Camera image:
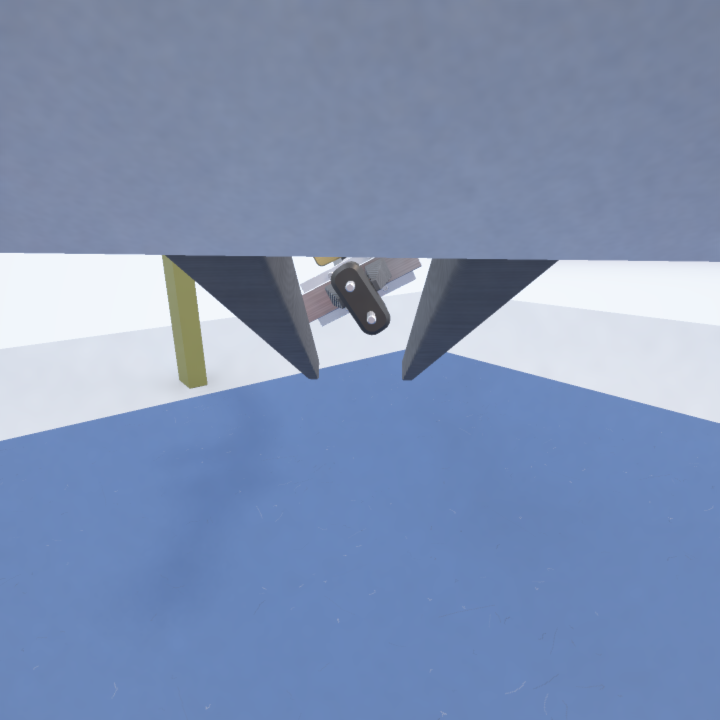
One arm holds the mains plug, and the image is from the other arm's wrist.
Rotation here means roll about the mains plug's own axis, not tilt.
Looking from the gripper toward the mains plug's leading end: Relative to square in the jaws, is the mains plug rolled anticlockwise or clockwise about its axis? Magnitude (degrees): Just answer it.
7° clockwise
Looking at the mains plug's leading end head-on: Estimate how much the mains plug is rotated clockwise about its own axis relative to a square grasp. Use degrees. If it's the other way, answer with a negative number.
-7
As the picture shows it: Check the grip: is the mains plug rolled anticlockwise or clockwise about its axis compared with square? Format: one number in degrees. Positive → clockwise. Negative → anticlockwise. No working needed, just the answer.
-7
